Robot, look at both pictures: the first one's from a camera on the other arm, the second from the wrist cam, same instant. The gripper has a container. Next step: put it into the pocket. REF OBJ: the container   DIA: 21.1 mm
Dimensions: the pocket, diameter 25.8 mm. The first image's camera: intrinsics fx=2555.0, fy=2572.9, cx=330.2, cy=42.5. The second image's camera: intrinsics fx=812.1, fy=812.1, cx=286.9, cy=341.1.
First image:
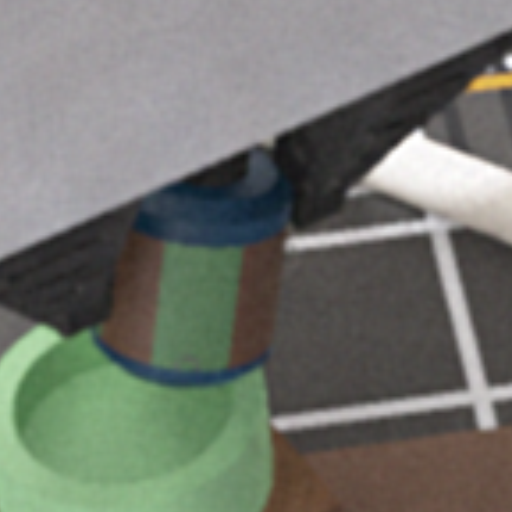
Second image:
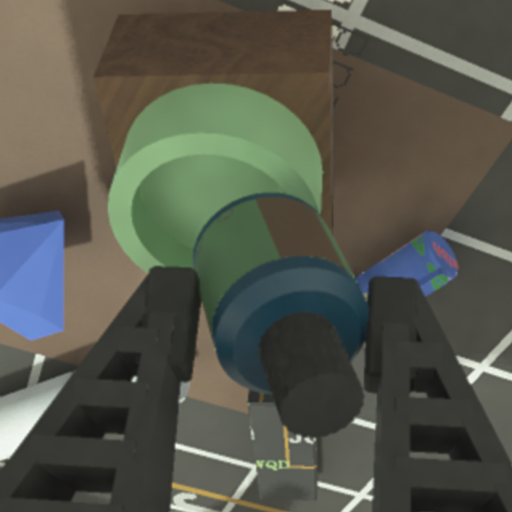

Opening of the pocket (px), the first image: (123,399)
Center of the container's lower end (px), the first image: (179,350)
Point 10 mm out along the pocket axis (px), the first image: (114,337)
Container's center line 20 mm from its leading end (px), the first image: (198,194)
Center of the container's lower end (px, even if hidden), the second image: (259,248)
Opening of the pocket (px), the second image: (214,223)
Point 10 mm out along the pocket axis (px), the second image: (206,267)
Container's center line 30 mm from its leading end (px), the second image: (310,376)
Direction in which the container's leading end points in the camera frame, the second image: [-0.24, -0.62, 0.75]
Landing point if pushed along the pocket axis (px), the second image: (261,228)
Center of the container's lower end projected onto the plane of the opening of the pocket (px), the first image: (182,378)
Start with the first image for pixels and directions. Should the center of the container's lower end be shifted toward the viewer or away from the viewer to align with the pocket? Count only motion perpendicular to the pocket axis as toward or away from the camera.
Toward
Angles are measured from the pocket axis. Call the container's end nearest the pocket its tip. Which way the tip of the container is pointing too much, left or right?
It points too much to the left.
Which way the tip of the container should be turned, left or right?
It should be turned to the right.
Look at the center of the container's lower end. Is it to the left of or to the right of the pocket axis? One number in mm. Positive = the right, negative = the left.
7
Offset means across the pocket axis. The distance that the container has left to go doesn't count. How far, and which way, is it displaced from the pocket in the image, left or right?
7 mm right
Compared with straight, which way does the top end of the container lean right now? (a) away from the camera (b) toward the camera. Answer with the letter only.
a
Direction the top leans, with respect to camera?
Away from the camera.
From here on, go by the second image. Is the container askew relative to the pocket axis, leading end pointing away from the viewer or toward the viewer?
Away
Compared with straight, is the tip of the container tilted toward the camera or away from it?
The tip is tilted 12° away from the camera.
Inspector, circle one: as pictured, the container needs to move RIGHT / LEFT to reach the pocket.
Left
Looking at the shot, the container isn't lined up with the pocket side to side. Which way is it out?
Right
